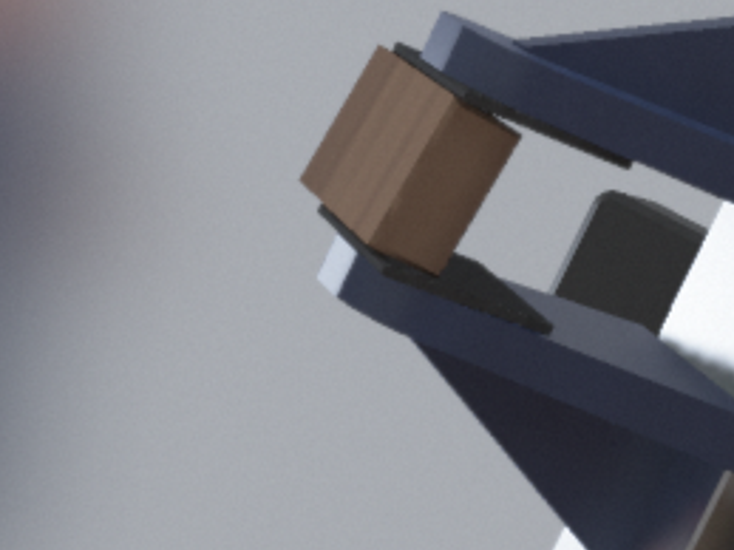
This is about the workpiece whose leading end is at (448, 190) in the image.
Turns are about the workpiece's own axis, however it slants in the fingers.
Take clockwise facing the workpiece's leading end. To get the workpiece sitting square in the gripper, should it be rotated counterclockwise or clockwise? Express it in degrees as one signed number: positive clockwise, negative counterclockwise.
-6
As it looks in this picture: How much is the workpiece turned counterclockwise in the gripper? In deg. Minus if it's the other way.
-6
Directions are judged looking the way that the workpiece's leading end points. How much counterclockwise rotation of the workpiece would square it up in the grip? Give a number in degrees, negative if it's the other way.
-6
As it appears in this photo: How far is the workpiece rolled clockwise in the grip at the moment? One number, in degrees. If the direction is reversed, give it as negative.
6
